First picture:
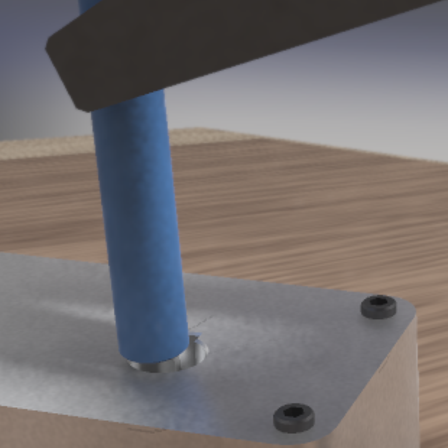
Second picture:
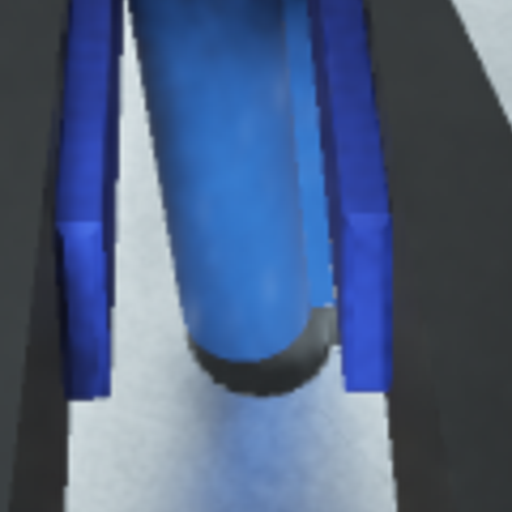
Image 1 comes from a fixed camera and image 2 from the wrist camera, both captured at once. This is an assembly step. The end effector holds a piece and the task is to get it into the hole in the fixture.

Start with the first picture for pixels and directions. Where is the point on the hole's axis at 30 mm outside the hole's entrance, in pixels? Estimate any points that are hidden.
[151, 148]
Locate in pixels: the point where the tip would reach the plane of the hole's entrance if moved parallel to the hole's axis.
[155, 355]
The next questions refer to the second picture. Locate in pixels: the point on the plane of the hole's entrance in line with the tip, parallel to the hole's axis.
[246, 313]
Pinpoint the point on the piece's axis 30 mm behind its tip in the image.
[216, 80]
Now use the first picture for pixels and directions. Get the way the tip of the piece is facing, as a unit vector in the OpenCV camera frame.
[0.04, 0.93, 0.36]
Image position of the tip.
[154, 347]
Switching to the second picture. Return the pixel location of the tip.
[246, 304]
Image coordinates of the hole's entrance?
[261, 329]
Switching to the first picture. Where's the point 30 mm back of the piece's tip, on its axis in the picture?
[132, 144]
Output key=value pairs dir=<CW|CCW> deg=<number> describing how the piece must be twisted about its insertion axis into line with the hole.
dir=CW deg=3
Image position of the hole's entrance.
[167, 353]
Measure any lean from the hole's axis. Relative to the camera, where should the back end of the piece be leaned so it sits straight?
Away from the camera
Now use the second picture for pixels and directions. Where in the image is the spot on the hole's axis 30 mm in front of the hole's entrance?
[255, 107]
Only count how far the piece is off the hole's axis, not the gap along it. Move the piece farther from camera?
No
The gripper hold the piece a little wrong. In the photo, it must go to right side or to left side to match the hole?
Right side
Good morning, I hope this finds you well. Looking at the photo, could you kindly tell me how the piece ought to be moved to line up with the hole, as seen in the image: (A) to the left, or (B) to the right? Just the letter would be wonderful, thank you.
B
